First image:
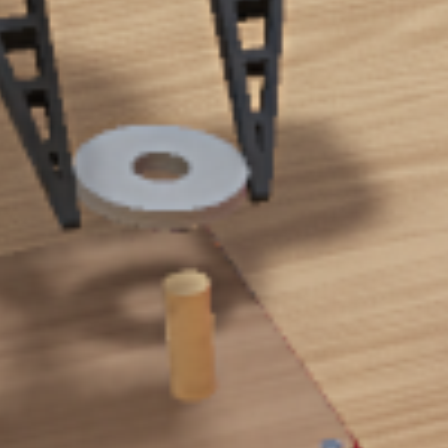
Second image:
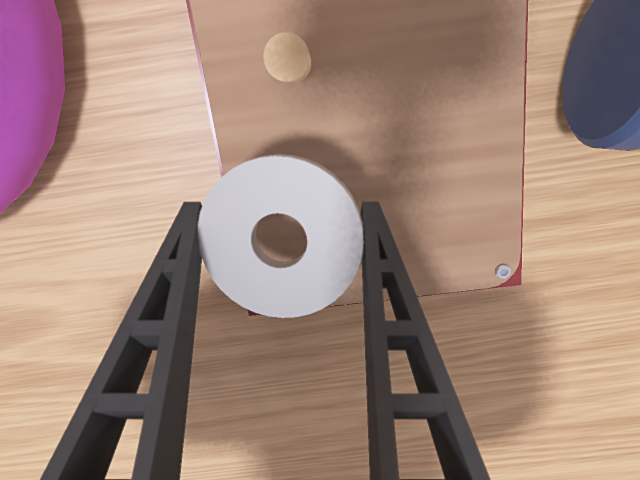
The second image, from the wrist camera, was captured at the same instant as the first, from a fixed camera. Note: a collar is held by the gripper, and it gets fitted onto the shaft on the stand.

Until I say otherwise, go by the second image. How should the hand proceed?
Swing the collar's tail end 6 degrees right and 3 degrees down in the image, pivoting on its leading end. Shift the collar 0.15 cm right and 3.76 cm up in the image. Then guide it straight on.
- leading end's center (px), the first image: (159, 186)
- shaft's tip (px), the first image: (185, 283)
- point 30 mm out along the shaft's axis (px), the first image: (175, 149)
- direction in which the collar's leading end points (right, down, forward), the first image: [-0.07, 0.84, 0.53]
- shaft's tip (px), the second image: (286, 57)
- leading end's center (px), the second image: (282, 235)
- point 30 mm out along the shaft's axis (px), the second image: (272, 44)
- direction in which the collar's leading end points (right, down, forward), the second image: [0.11, -0.27, 0.96]
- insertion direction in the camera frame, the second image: [0.00, -0.32, 0.95]
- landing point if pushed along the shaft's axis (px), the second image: (283, 232)
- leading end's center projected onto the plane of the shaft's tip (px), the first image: (160, 195)
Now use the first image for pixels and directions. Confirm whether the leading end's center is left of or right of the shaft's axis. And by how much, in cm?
left, 0.38 cm
